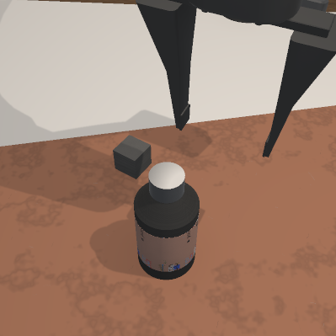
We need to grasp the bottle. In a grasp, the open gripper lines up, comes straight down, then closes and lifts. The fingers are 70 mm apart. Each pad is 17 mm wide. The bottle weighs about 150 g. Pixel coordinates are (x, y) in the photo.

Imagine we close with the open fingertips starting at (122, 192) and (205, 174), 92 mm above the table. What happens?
It's held firmly, and lifts cleanly.
